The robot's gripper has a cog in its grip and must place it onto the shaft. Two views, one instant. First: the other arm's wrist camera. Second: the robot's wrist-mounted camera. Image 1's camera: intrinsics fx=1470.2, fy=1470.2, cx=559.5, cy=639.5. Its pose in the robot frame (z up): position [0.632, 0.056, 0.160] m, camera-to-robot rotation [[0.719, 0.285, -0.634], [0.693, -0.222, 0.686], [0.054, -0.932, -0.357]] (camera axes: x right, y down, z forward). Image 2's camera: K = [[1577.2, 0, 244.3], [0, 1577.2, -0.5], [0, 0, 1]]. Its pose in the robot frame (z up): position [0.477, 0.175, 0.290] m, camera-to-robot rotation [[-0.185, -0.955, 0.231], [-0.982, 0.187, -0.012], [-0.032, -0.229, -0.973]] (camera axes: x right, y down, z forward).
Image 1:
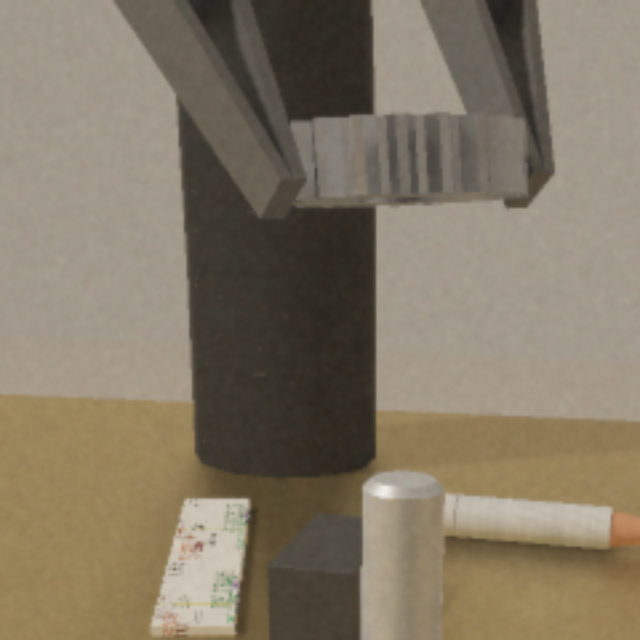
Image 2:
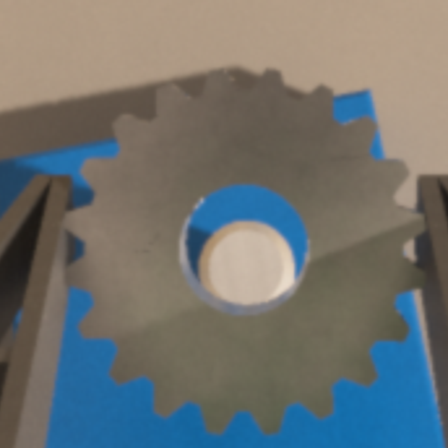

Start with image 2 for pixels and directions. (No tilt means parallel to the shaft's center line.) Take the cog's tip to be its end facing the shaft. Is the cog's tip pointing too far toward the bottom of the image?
No
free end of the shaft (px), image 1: (404, 479)
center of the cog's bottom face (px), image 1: (401, 200)
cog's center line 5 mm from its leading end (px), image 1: (398, 157)
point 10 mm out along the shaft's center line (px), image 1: (405, 403)
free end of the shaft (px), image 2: (246, 267)
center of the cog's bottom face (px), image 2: (246, 242)
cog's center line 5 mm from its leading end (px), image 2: (245, 246)
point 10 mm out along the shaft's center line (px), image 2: (243, 261)
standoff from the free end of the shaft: 35.3 mm
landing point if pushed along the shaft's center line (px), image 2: (256, 267)
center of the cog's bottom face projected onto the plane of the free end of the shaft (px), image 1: (396, 480)
